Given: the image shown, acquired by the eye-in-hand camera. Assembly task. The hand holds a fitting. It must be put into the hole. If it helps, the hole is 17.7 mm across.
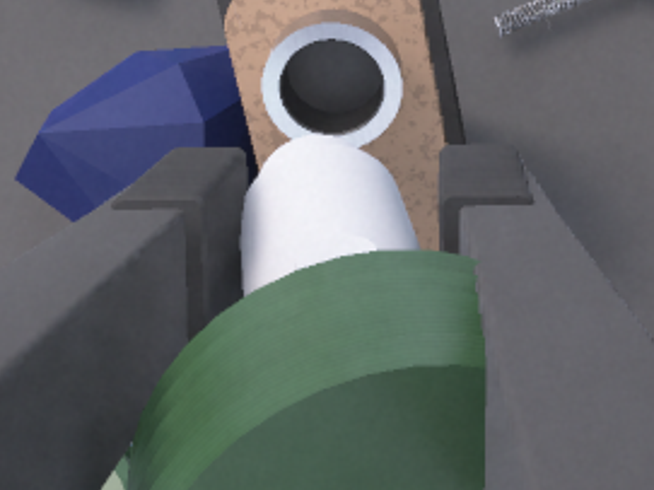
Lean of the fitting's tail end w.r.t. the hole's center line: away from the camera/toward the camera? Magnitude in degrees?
toward, 2°

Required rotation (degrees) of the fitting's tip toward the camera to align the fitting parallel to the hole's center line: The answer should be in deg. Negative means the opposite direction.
+2

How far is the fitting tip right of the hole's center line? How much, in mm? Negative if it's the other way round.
-0.1

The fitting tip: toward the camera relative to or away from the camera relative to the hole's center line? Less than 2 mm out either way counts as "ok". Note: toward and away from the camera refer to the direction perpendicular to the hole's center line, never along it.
ok

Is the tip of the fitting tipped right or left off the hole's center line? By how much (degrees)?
left, 11°

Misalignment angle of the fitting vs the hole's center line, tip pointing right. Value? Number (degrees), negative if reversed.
-11

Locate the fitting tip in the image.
(314, 185)

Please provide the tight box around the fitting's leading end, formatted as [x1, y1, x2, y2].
[258, 134, 369, 233]

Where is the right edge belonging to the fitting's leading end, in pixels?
(368, 187)

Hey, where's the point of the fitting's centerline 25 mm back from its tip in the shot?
(337, 292)

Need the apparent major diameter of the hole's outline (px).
101 px

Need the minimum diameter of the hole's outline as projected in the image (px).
92 px

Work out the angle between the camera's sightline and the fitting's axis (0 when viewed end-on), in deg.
30°

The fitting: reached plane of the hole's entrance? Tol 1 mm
no

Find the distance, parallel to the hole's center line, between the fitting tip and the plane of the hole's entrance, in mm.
32.4 mm

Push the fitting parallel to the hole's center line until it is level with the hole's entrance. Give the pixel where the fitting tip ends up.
(331, 89)

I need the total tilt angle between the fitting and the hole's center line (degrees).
11°
